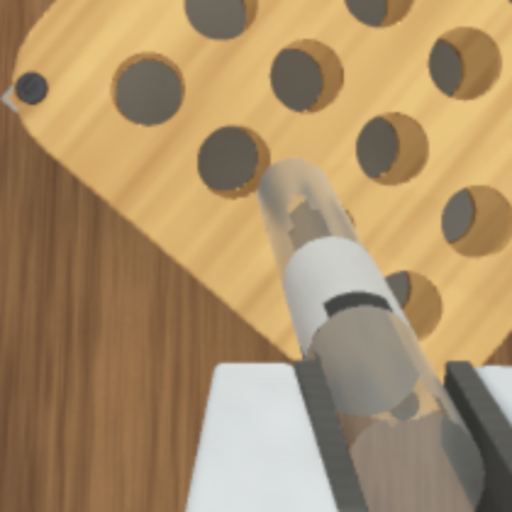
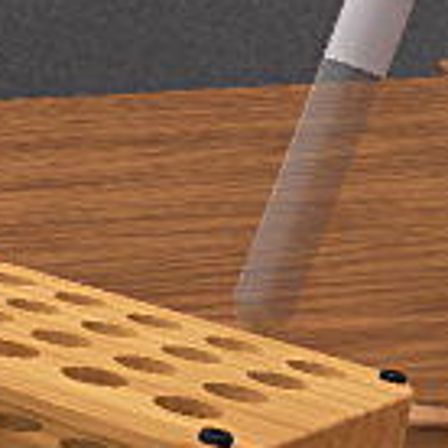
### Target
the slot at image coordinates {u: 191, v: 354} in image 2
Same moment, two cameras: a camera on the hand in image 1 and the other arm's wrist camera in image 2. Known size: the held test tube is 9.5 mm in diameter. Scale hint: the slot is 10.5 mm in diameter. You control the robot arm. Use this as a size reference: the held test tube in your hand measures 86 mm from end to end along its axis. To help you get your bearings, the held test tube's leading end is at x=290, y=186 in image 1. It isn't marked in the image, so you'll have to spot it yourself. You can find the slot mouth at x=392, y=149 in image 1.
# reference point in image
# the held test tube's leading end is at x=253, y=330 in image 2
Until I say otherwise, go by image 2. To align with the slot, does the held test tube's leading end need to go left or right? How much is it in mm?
Left, 8.9 mm
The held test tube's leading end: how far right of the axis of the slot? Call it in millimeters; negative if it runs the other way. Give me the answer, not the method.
8.9
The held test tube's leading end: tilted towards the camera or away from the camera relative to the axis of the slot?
Towards
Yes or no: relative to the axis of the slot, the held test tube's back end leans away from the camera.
Yes
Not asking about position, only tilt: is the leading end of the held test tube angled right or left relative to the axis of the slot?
Left
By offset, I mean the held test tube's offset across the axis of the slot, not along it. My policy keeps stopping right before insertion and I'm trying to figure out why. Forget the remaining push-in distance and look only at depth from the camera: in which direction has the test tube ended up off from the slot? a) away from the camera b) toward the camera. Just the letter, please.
b
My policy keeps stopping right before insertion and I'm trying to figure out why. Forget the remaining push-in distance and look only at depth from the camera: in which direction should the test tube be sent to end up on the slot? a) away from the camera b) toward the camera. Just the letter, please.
a
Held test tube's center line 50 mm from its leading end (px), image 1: x=340, y=305
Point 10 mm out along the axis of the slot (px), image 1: x=406, y=150
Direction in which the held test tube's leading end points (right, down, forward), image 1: [0.00, -0.18, 0.98]
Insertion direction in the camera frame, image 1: [-0.01, 0.00, 1.00]
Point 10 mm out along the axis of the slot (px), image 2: x=202, y=295
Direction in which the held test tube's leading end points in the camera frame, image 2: [-0.34, 0.93, 0.11]
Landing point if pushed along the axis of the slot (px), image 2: x=243, y=383
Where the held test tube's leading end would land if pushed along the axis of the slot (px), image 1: x=283, y=183
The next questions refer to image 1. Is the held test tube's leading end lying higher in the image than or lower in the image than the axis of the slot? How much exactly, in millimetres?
Lower, 4.7 mm
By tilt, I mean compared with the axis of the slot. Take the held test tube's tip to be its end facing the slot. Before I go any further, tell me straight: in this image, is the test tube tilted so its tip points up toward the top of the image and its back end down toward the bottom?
Yes
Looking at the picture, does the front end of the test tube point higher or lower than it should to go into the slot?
higher
